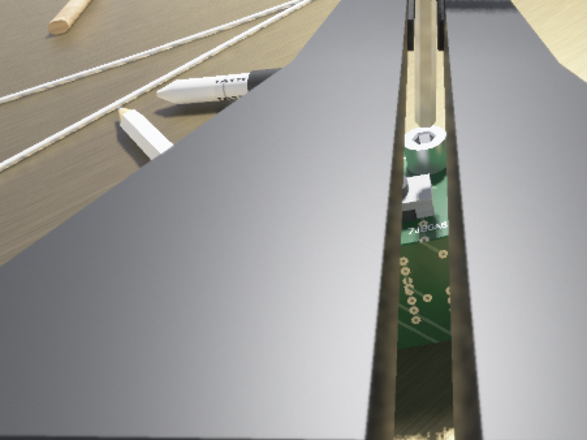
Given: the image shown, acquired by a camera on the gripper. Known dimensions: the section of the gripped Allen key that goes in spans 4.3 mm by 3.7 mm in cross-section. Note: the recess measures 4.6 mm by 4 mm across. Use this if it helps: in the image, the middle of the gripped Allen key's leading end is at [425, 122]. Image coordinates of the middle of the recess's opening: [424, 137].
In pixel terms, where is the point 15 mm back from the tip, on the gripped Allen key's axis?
[425, 59]
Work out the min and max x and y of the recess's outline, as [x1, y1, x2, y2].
[414, 132, 433, 143]
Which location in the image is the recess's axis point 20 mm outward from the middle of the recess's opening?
[407, 53]
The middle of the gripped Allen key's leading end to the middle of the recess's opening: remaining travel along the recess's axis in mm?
8.0 mm
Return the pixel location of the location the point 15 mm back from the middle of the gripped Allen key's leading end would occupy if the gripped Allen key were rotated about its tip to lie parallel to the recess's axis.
[412, 55]
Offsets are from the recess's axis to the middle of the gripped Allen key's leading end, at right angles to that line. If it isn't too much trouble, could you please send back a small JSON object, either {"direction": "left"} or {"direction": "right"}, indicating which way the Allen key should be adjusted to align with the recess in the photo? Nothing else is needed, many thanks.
{"direction": "left"}
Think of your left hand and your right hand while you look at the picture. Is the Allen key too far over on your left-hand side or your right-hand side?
It's too far over on the right-hand side.
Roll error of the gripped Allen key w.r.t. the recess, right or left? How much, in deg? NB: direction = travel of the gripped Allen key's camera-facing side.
Unclear from this view: probably between 10.0° left and 19.0° right. A closer look or another angle would help.
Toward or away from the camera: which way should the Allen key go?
Away from the camera
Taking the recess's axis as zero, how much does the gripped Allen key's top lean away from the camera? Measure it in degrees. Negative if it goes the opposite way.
-9.5
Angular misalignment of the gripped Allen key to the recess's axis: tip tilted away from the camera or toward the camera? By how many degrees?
9.5° away
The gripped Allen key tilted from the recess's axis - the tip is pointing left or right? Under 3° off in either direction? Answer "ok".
left
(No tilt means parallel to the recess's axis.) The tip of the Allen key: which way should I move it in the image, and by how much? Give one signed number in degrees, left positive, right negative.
-9.1°
